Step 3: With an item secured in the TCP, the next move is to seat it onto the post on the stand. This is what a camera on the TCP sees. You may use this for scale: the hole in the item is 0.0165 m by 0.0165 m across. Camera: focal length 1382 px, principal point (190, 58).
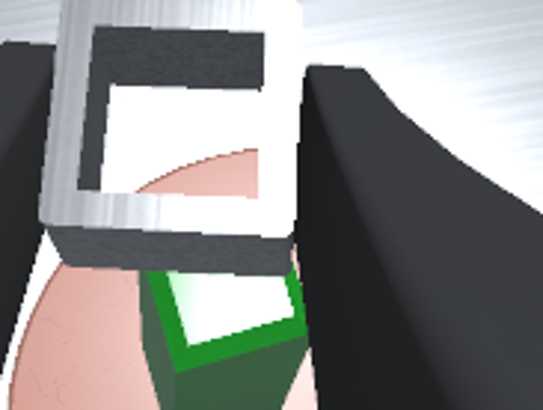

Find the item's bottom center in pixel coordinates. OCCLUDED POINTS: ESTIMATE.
(182, 162)
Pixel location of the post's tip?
(225, 278)
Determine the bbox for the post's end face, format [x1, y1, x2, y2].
[158, 213, 294, 345]
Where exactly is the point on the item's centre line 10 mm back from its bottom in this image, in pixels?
(176, 129)
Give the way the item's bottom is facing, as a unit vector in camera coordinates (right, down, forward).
[0.05, 0.39, 0.92]
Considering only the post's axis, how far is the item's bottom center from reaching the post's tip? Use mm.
11.6 mm
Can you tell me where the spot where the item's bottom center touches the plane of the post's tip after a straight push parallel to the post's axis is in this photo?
(181, 198)
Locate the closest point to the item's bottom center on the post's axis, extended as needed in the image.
(230, 247)
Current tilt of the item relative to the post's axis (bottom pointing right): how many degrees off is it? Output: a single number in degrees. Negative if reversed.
4
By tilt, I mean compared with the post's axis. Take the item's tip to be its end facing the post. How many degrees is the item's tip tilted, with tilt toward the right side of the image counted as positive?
4°
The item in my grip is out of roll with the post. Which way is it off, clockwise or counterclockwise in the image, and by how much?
Clockwise, by 20°.
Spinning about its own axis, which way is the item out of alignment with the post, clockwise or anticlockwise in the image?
It's out clockwise.
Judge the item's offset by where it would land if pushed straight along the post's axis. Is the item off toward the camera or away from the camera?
away from the camera
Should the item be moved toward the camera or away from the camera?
toward the camera
